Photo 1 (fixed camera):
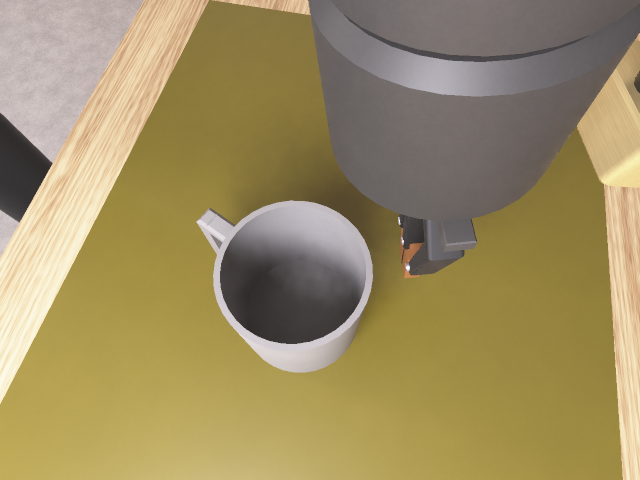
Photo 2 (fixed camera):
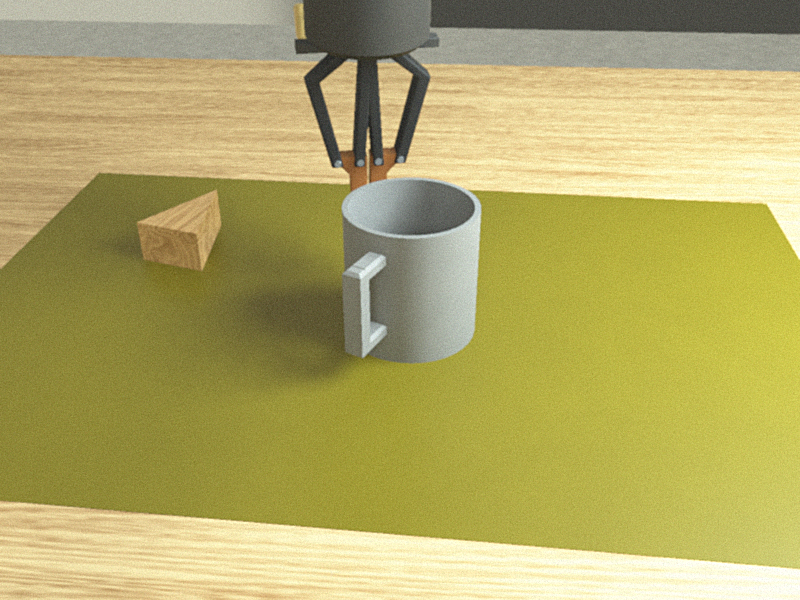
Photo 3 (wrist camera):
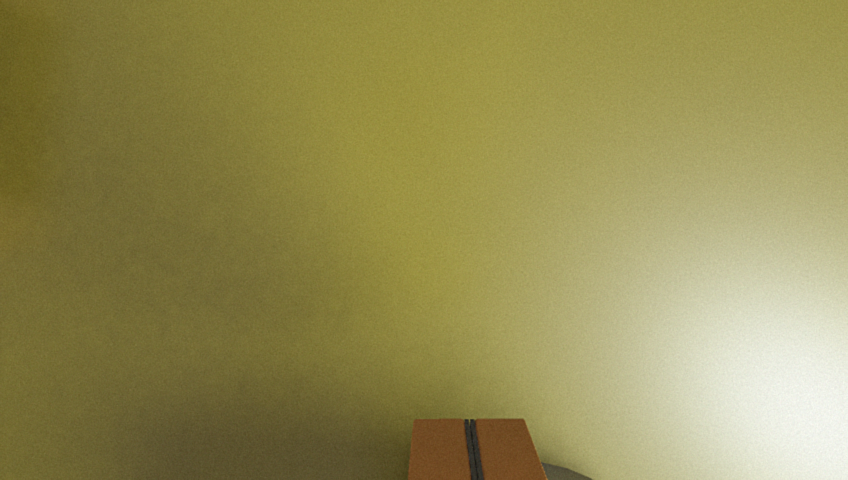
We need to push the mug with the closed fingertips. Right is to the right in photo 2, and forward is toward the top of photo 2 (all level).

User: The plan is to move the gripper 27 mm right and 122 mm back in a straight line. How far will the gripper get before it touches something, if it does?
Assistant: About 18 mm
